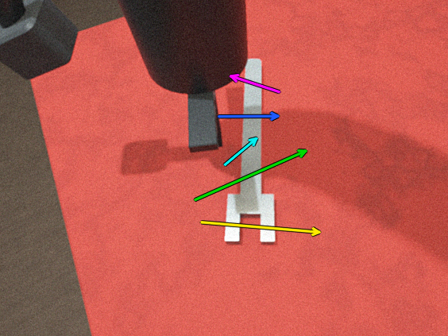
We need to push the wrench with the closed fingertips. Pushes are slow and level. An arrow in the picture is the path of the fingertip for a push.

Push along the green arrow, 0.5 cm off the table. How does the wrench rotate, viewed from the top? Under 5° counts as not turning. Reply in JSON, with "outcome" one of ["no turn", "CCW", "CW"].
{"outcome": "CCW"}

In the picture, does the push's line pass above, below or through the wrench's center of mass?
Below it

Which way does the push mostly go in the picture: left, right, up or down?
right

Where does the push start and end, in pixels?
From (195, 199) to (305, 151)
